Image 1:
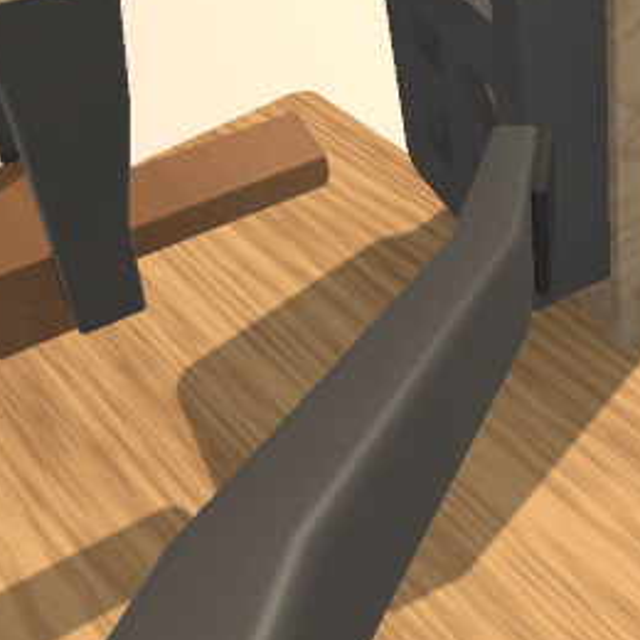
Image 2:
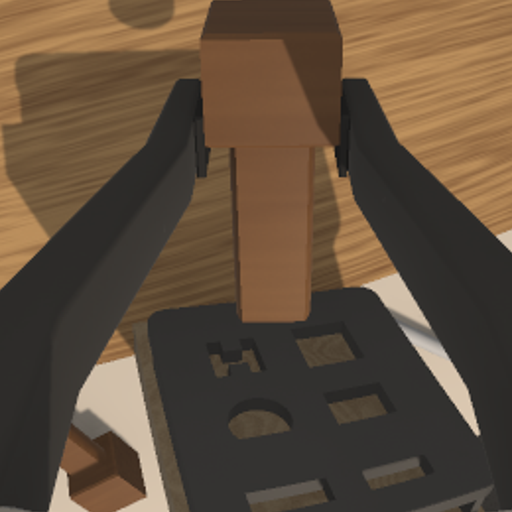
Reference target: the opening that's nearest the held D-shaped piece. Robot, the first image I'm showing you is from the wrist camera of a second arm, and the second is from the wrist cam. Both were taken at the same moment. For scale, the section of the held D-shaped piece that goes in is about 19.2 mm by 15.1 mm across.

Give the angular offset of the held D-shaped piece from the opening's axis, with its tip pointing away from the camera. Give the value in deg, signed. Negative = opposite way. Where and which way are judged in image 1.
5

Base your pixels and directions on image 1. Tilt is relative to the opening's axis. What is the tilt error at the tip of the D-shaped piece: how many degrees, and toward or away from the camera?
5° away from the camera

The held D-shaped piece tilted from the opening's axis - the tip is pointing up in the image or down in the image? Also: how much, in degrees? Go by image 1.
2° up

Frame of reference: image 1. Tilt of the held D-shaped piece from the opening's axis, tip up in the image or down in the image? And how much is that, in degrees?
2° up

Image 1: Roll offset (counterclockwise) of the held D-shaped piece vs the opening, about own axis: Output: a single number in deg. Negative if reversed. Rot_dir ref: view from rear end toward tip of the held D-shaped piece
-17

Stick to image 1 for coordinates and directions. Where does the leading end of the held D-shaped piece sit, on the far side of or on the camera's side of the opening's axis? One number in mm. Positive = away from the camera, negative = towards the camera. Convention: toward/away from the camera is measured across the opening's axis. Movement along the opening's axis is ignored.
0
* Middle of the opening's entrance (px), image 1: (479, 93)
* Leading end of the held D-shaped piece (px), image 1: (311, 147)
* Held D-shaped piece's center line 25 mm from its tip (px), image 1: (210, 185)
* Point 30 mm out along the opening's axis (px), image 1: (368, 129)
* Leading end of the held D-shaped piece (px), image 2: (273, 309)
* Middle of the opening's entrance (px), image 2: (260, 421)
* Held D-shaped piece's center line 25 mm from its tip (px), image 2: (272, 231)
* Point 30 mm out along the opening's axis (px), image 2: (268, 349)
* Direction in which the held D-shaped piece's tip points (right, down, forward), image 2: [0.01, 0.91, 0.41]
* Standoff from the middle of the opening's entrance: 44 mm
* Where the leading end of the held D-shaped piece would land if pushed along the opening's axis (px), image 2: (260, 421)
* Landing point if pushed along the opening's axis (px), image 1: (478, 92)

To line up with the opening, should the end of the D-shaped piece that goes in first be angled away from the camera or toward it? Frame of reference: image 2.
toward

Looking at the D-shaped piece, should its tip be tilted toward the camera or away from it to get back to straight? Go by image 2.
toward

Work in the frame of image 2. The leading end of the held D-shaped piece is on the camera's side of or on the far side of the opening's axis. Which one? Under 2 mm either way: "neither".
neither
